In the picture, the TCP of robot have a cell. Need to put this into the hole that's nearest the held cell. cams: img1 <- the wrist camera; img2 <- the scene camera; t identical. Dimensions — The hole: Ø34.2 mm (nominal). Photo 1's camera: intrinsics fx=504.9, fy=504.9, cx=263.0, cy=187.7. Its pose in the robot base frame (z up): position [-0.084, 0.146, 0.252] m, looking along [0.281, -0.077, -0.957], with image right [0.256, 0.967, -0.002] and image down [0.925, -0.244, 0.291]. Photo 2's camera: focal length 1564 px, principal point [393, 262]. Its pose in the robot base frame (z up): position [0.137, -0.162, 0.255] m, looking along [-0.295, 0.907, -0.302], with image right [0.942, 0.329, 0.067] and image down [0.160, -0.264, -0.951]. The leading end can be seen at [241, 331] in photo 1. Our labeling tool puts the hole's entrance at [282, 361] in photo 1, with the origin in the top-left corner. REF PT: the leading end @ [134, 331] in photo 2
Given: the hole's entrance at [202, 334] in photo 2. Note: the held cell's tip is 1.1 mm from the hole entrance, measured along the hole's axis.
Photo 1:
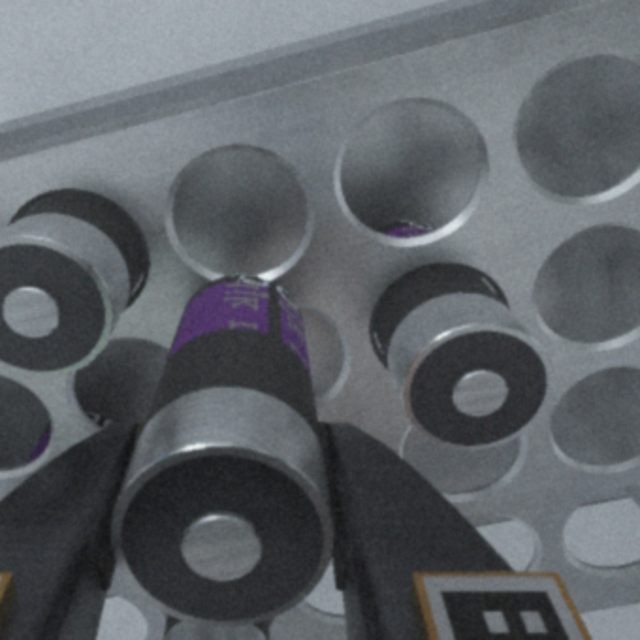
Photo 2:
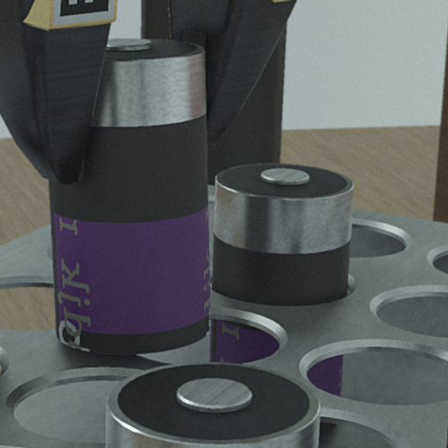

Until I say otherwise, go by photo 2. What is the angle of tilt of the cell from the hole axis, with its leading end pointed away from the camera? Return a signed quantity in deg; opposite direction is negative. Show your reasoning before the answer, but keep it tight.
If it were straight, the cell would be seen about 70° from end-on
It's seen about 72° from end-on
Its tail end leans 72 - 70 = 2° farther from the camera, so its leading end points closer to the camera
Answer: -2
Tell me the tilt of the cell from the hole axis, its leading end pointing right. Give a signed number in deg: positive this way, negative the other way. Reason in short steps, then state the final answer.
Leading end at [134, 331]
50 mm back along its center line: [125, 101]
If it were straight, that would be at [138, 103]
The difference has a component of 12.8 px left
At about 4.91 px/mm, that's 12.8 / 4.91 = 2.6 mm
Its tail end leans asin(2.6 / 50) = 3° that way, so its leading end points right
Answer: 3
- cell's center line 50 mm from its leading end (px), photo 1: [227, 482]
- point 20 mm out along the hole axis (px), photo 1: [285, 414]
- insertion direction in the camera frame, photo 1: [0.00, -0.29, 0.96]
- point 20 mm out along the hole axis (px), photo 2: [205, 247]
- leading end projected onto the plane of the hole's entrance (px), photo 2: [134, 336]
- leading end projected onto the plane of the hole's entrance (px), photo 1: [242, 329]
